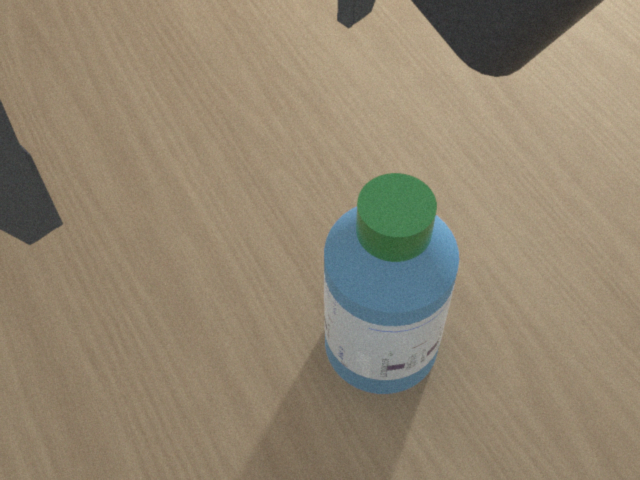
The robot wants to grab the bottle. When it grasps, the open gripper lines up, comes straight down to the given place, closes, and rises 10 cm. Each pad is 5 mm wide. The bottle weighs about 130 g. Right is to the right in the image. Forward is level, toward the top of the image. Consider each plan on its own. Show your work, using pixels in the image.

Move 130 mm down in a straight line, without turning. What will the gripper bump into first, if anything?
Path of the gripper's tip: (212, 114) to (252, 342)
Height above the table: 180 mm to 50 mm
After 97 mm, a finger hits the bottle at (355, 215).
Answer: The bottle

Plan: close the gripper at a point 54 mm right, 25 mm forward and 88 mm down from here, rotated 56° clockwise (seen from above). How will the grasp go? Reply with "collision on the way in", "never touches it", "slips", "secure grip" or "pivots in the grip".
Open fingertips: (268, 207) and (526, 250)
Their height above the table: 91 mm
Way in: clear.
The fingers overlap it by 14 mm from their tips.
Width at the pads: 27 mm
Once gripped, the pads press on it head-on.
Weight: about 130 g
Center of mass: (387, 291), 0 mm horizontally from the middle of where it's gripped
The pads can hold that.
Answer: secure grip
